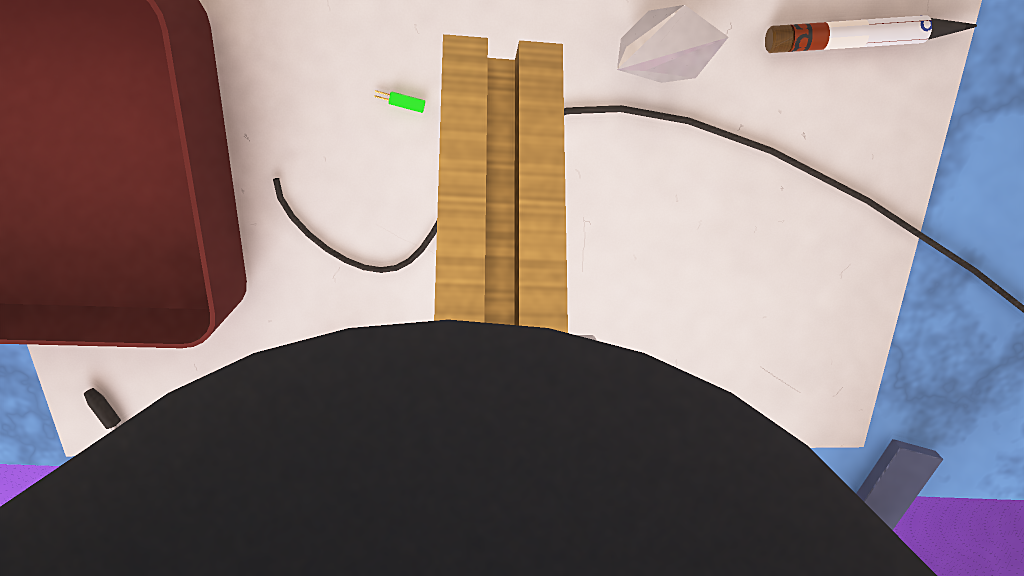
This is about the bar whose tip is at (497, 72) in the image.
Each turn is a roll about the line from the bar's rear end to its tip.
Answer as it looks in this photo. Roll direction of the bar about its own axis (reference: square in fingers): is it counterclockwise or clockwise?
clockwise

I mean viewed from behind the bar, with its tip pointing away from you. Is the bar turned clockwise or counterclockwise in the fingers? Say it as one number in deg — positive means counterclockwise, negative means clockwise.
-7
